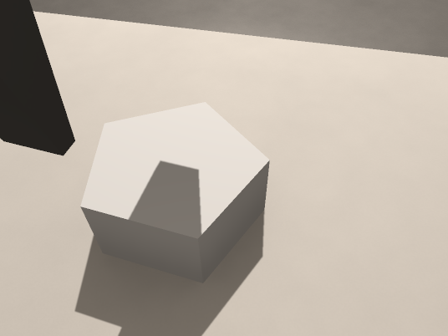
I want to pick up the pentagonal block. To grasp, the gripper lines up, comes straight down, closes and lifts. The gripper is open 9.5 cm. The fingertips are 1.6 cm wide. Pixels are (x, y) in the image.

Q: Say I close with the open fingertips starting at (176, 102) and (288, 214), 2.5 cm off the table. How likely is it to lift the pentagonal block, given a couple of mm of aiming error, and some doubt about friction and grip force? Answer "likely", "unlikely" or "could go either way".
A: likely
